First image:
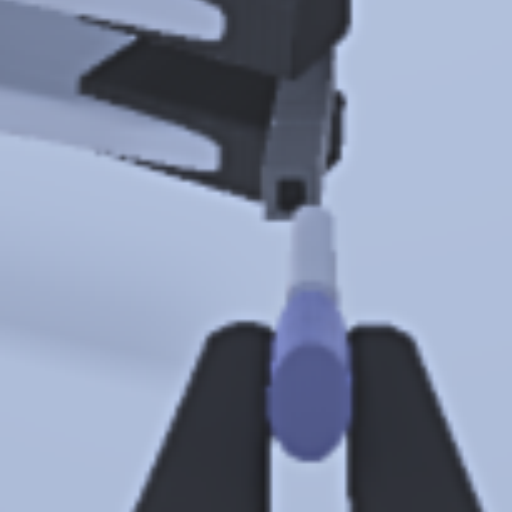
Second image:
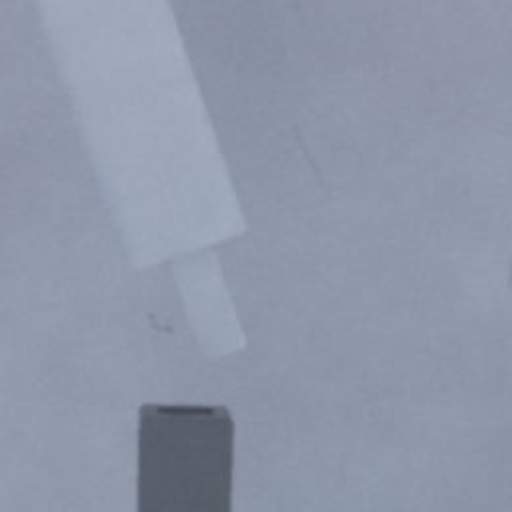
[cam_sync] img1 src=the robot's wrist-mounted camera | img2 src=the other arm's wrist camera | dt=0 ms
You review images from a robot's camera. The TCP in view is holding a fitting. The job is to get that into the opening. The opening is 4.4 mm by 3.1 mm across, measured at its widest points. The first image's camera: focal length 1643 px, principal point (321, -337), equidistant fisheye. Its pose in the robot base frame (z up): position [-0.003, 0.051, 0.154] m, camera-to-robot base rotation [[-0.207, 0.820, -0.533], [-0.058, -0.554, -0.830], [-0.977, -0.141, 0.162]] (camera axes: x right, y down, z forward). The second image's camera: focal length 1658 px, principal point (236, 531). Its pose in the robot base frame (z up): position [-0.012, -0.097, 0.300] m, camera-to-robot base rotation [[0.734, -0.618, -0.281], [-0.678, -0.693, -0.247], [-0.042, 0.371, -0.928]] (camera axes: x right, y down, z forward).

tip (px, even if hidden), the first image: (312, 239)
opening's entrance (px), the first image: (290, 194)
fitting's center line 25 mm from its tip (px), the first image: (311, 287)
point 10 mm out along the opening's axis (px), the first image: (282, 243)
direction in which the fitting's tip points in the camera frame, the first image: [0.00, 0.17, 0.98]
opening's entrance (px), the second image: (185, 410)
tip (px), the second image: (224, 353)
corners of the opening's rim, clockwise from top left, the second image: (157, 406), (212, 407), (214, 415), (157, 413)
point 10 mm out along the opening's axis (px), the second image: (189, 282)
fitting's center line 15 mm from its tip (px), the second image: (159, 170)
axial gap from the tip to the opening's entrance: 4.2 mm
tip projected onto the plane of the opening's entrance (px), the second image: (222, 405)
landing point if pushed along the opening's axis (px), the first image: (314, 219)

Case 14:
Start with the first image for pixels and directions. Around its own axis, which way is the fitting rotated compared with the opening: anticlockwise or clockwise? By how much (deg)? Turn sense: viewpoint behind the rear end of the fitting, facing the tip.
Hard to tell from this view: probably between 19 deg clockwise and 14 deg anticlockwise. I'd look again from closer, or from another side.

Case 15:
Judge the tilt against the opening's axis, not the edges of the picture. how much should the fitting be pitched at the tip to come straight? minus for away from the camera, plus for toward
+22°

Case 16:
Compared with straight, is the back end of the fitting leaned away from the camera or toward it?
Toward the camera

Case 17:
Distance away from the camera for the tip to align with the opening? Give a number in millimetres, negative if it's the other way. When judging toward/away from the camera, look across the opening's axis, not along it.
-2.7

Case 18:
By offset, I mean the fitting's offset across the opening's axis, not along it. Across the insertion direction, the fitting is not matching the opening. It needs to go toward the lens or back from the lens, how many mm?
Toward the lens, 2.7 mm.

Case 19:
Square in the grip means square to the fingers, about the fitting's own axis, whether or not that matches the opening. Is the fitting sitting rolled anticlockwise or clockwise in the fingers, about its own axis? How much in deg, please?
Unclear from this view: probably between 19 deg clockwise and 14 deg anticlockwise. A closer look or another angle would help.

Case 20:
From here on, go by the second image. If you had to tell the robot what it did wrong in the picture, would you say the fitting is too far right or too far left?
I'd say it's too far right.

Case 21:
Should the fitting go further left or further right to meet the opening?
left
